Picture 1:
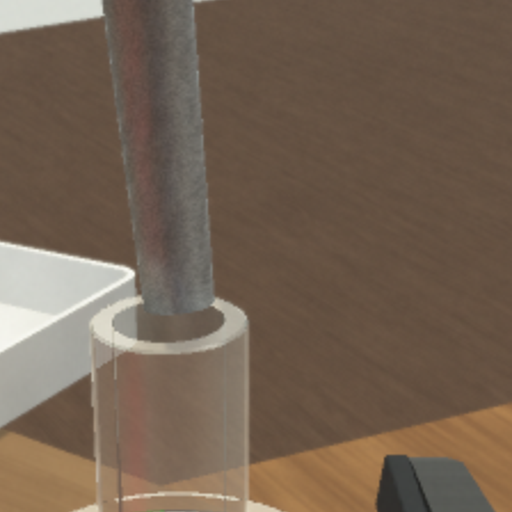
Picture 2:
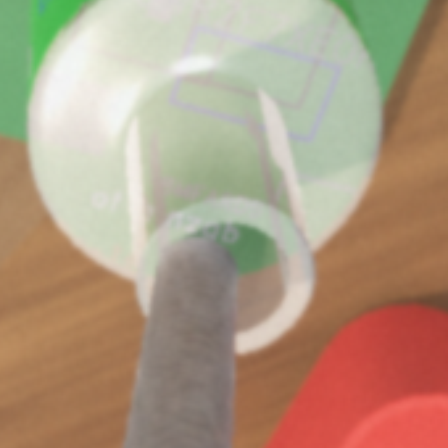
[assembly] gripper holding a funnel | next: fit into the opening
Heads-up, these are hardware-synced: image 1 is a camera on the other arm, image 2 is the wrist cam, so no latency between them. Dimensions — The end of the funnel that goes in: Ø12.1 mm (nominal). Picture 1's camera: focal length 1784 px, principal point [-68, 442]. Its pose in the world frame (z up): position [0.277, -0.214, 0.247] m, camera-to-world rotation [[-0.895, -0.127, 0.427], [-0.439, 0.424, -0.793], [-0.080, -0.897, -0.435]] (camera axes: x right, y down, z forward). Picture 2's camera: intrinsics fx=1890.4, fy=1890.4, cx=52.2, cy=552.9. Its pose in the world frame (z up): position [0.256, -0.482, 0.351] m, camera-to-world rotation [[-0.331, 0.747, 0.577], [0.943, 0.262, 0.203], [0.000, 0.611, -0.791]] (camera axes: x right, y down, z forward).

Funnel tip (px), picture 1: [179, 304]
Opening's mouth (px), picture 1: [168, 320]
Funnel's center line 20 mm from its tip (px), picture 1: [164, 160]
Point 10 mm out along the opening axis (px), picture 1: [166, 250]
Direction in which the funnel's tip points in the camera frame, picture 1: [0.14, 0.94, 0.32]
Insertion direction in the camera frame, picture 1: [0.08, 0.90, 0.43]
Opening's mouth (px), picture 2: [225, 280]
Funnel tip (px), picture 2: [196, 272]
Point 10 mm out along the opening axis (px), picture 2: [232, 323]
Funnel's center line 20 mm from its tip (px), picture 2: [185, 374]
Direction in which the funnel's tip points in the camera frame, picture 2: [0.12, -0.67, 0.74]
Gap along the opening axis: 0.8 mm
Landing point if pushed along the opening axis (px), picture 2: [196, 269]
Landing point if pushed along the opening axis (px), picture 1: [179, 310]
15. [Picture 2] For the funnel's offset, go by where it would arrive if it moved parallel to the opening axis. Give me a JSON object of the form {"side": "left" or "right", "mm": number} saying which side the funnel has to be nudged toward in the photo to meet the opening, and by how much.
{"side": "right", "mm": 3.2}
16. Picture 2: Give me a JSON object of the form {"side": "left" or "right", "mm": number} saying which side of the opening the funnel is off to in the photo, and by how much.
{"side": "left", "mm": 3.2}
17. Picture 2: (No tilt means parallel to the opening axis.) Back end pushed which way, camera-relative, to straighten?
Toward the camera.
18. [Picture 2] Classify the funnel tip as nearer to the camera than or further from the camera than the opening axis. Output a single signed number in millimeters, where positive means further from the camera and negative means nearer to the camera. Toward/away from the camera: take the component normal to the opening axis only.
-2.1
